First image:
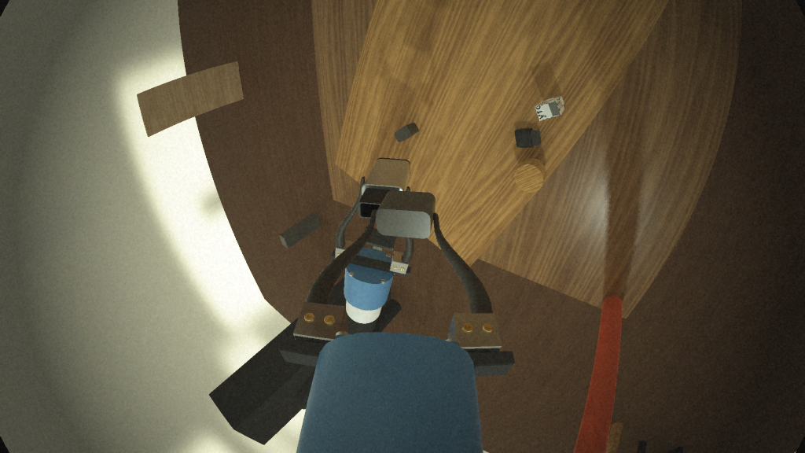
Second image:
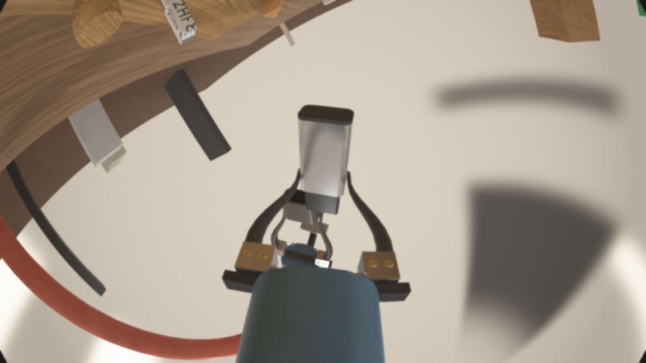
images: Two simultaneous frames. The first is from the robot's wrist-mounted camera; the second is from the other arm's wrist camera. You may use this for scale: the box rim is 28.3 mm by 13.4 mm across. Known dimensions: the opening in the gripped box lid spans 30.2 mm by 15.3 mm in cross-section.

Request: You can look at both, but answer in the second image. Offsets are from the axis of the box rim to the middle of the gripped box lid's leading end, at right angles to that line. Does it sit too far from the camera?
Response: Yes.
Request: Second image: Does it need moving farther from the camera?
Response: No.
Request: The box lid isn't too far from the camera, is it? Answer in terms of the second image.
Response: Yes, it is.
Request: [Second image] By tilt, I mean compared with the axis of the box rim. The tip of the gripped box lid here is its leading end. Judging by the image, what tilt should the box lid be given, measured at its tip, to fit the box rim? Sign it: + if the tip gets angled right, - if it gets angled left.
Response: 6°
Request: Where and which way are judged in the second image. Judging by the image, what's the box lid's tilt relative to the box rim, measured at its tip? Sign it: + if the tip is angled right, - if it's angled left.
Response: -6°
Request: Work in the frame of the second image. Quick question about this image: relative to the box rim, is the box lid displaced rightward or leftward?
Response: It's displaced leftward.
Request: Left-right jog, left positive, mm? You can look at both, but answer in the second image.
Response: -21.3 mm
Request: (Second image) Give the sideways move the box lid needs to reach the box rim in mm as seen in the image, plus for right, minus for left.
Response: +21.3 mm
